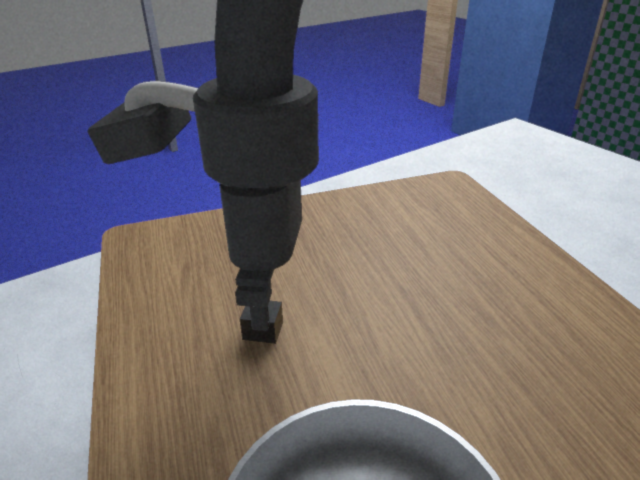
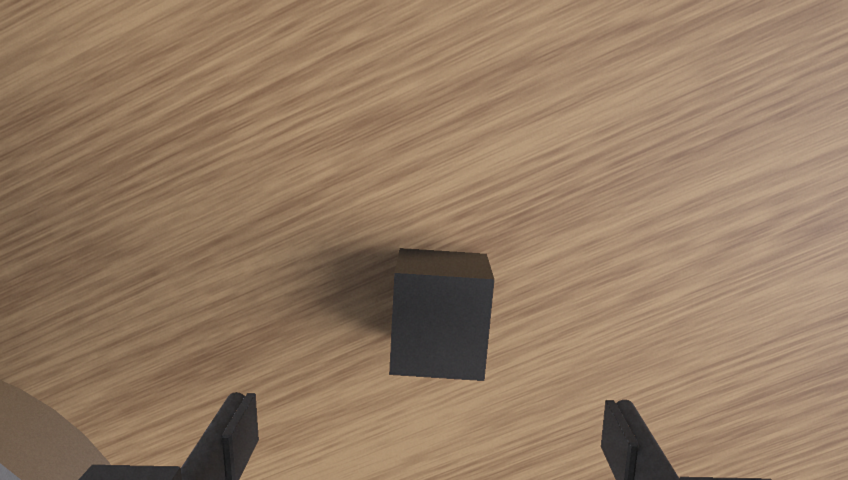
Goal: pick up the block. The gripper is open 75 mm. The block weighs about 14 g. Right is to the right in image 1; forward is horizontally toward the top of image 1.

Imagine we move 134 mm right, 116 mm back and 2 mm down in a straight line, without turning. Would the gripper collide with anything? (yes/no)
no
